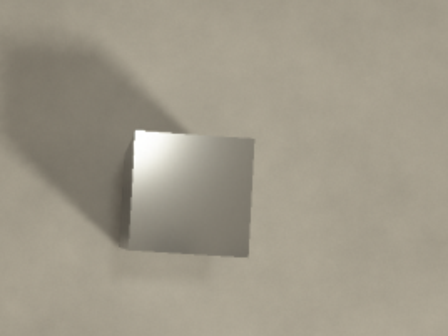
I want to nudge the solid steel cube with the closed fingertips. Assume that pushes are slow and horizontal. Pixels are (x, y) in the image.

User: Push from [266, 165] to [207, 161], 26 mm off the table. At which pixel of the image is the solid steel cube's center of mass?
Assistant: [178, 199]

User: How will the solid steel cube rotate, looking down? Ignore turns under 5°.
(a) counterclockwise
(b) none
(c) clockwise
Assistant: a
